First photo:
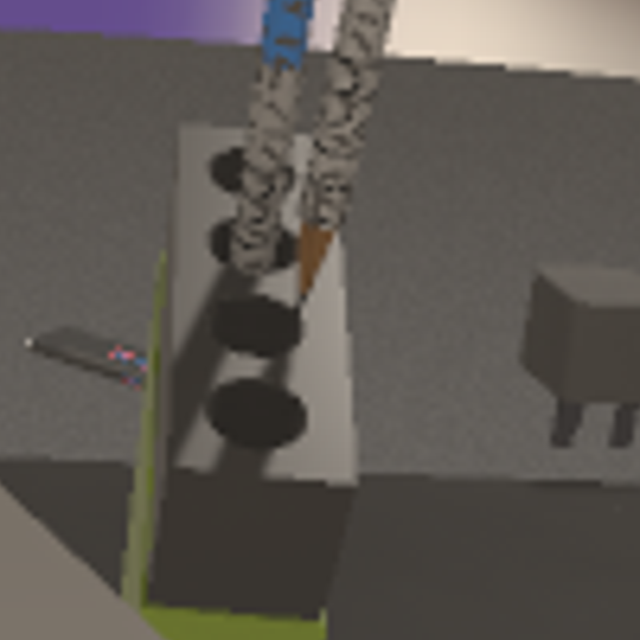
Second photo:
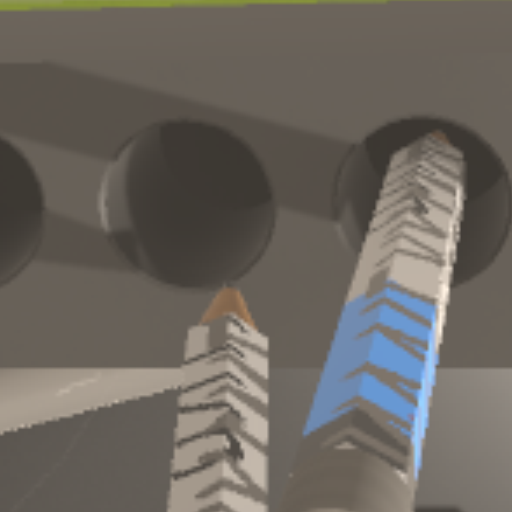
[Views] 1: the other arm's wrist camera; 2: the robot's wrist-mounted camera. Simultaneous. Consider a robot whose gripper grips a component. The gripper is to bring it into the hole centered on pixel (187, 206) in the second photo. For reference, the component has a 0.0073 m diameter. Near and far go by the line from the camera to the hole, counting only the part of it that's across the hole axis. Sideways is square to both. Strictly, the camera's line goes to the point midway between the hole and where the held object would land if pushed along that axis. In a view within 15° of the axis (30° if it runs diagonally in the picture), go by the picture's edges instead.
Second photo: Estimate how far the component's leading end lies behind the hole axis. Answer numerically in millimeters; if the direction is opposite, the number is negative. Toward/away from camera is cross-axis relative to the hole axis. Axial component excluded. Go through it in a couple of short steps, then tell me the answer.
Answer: The second photo: leading end at (229, 283), hole at (187, 206)
The first photo: leading end at (297, 311), hole at (255, 324)
Let g be the gap along the axis, d the offset away from the second photo's camera, and s the offset to the right in the second photo
s ≈ 6.5 mm
In the second photo it looks 3.5 mm out along the axis: 0.29 g + 0.95 d - 0.06 s = 3.5
In the first photo it looks 3.1 mm out along the axis: 0.77 g - 0.27 d + 0.57 s = 3.1
Solving: g = 0.6 mm, d = 3.9 mm
=> 3.9
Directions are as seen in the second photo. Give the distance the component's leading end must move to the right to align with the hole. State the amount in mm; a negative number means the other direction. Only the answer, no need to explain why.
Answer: -6.5
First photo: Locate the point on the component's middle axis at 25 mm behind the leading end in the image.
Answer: (331, 171)
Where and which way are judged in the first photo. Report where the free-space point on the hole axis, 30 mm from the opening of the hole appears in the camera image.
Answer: (281, 165)
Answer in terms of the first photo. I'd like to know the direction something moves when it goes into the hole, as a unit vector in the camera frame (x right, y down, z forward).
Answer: [0.01, 0.74, 0.67]
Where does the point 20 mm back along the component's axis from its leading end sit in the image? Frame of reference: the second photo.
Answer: (224, 371)
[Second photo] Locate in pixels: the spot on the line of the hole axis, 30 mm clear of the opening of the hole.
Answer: (120, 307)
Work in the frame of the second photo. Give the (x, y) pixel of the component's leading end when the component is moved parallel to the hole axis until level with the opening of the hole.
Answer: (230, 281)
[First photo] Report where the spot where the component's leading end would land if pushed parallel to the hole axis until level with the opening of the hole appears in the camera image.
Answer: (297, 314)
